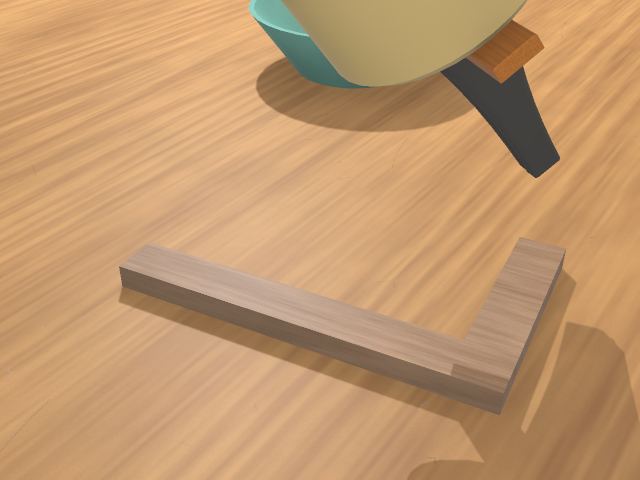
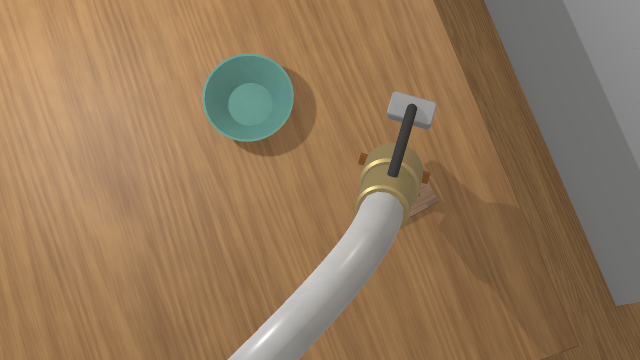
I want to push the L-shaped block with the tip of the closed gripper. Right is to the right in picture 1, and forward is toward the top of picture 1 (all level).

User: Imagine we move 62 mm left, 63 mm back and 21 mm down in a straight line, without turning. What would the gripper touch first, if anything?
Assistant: Nothing
